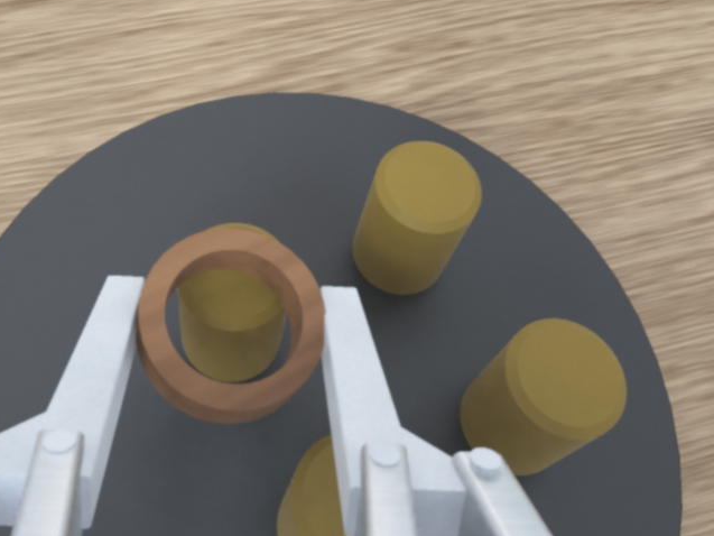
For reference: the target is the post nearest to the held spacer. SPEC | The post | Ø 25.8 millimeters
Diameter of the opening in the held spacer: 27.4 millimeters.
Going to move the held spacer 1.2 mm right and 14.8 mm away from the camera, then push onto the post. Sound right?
Not yet. Tilt the held spacer's back end 8° left, pivoting on its lower end. Then make that move, and push it straight on.
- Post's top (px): (235, 271)
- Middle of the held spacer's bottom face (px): (226, 331)
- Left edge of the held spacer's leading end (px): (135, 322)
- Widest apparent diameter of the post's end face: 99 px
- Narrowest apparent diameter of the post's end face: 91 px
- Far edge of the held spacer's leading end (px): (231, 249)
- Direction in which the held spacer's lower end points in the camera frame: [-0.21, 0.52, 0.83]
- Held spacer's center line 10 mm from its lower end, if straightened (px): (227, 313)
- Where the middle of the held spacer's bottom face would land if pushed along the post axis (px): (226, 336)
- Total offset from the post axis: 14.8 mm
